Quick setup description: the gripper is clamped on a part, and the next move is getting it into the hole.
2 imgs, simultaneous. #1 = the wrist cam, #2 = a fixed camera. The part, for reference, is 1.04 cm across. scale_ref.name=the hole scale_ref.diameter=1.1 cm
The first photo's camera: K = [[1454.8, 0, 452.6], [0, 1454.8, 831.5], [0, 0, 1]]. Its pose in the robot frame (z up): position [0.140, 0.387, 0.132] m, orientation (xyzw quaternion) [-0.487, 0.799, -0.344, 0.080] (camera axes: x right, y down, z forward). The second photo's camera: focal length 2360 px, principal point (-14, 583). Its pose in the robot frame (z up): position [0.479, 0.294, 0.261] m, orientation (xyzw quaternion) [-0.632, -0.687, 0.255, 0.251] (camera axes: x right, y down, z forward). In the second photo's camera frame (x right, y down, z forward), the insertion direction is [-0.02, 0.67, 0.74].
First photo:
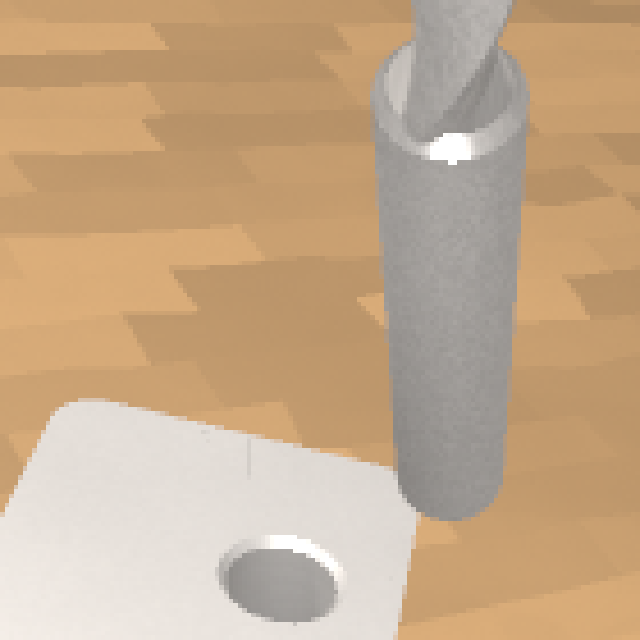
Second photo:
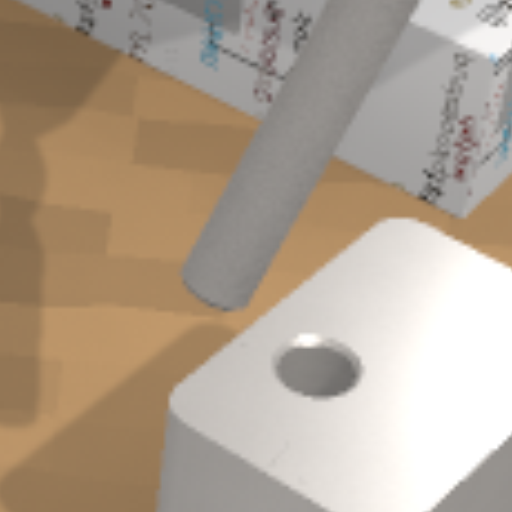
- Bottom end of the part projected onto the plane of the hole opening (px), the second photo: (204, 348)
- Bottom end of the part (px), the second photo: (210, 293)
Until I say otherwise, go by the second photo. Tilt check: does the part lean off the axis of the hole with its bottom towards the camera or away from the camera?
Towards
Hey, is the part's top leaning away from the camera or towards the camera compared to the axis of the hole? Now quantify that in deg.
Away, 17°
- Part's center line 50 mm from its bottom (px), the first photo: (450, 77)
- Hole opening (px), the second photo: (316, 366)
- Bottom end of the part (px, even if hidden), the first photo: (449, 478)
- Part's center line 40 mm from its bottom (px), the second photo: (352, 39)
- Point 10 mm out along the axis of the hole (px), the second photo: (326, 312)
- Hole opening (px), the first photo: (283, 577)
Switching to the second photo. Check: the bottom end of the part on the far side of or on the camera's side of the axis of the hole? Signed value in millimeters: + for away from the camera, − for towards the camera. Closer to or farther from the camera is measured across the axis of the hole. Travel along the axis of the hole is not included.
0.5
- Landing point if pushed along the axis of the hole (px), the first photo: (429, 559)
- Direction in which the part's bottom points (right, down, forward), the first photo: [0.00, 0.28, 0.96]
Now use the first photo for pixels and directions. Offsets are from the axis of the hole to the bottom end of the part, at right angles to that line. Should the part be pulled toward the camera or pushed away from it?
pulled
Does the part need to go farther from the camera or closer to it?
Closer to the camera, by 7.8 mm.
